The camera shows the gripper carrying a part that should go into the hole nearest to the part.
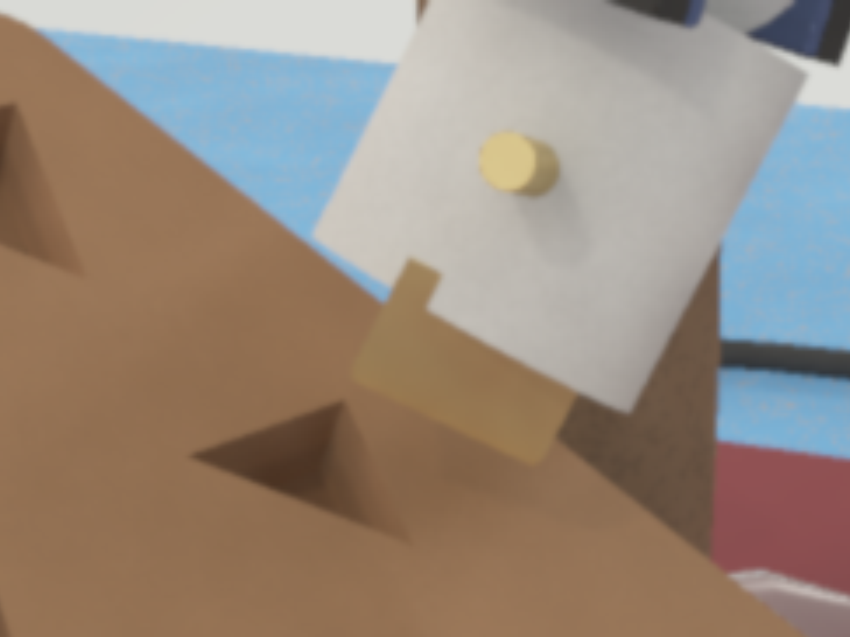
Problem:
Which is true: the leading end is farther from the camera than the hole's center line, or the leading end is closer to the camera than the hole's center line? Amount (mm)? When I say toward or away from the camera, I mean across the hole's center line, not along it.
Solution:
1 mm farther
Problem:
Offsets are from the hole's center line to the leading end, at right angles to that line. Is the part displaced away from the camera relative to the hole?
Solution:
Yes
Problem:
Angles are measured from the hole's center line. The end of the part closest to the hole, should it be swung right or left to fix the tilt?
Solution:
It should be swung right.
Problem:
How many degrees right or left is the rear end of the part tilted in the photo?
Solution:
7° right.
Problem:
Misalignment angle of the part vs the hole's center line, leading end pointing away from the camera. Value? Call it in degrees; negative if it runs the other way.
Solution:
-24
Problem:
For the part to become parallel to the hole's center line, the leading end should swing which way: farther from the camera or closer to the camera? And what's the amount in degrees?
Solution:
24 degrees farther
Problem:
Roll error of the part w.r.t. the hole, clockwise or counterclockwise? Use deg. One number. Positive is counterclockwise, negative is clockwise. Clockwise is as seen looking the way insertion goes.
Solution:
17
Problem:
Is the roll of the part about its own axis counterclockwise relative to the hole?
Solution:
Yes
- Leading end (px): [428, 406]
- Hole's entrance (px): [315, 466]
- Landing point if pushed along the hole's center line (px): [396, 490]
